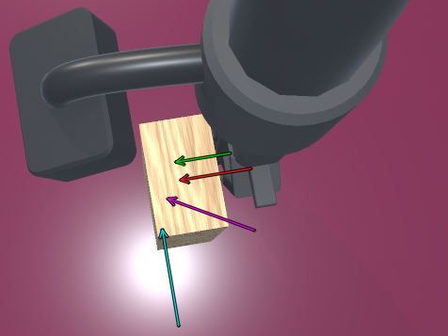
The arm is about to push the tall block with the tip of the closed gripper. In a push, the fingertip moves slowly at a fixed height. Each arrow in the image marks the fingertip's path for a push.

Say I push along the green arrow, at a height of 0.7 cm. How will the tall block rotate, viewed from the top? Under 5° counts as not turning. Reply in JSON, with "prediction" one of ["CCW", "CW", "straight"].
{"prediction": "CCW"}
